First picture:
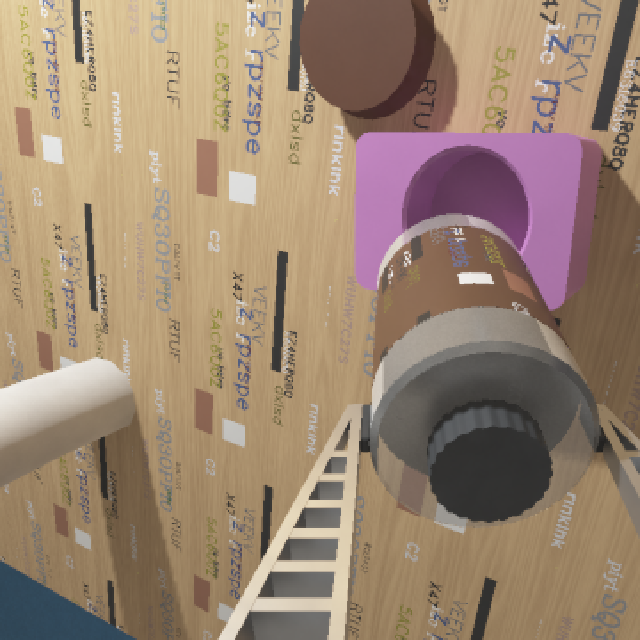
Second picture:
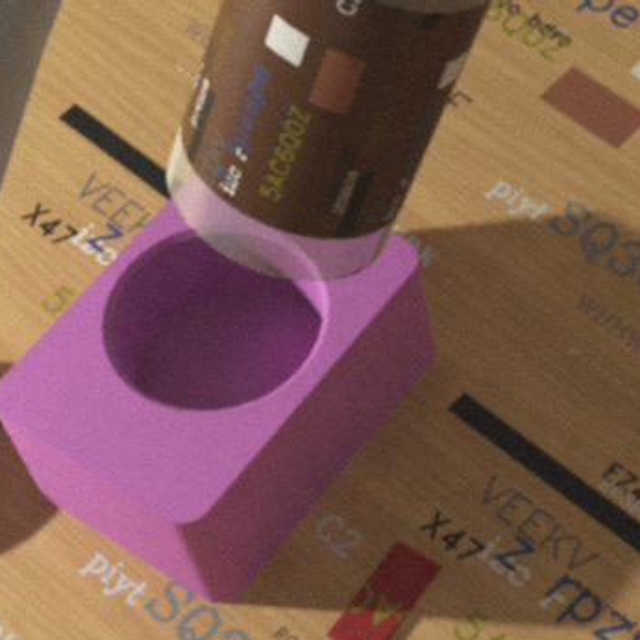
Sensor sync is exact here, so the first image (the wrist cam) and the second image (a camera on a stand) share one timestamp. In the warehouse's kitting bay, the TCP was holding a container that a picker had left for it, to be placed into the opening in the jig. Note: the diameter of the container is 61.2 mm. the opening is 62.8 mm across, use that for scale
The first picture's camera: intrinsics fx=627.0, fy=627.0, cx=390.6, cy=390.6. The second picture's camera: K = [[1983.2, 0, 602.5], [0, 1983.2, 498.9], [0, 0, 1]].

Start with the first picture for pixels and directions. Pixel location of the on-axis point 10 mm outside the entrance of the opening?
(456, 220)
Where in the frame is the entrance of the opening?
(463, 219)
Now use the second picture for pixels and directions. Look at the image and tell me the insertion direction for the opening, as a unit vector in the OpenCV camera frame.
[0.02, 0.47, 0.88]
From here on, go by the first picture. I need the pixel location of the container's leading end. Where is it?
(450, 286)
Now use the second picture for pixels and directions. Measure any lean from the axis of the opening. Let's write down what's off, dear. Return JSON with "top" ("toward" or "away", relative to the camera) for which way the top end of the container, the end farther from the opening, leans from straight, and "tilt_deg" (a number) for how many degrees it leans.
{"top": "away", "tilt_deg": 7}
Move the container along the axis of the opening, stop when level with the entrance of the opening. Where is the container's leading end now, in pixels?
(307, 314)
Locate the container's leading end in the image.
(277, 206)
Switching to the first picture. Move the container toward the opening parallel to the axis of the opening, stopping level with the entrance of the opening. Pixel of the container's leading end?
(490, 269)
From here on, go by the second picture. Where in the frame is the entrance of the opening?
(215, 315)
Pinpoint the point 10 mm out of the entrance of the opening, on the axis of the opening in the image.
(208, 296)
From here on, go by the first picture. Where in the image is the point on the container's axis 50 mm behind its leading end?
(462, 341)
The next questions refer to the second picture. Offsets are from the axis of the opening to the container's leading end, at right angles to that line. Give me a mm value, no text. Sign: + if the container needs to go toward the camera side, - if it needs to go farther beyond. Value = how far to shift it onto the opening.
-8.9
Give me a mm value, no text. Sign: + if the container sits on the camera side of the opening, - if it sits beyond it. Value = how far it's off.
8.9
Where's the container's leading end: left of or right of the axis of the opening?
right
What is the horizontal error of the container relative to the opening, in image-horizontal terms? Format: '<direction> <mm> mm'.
right 25.6 mm
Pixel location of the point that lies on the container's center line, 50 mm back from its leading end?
(332, 60)
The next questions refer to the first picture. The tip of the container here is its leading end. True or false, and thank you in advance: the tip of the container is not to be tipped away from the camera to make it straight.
True
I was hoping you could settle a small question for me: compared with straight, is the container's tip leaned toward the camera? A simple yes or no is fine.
No
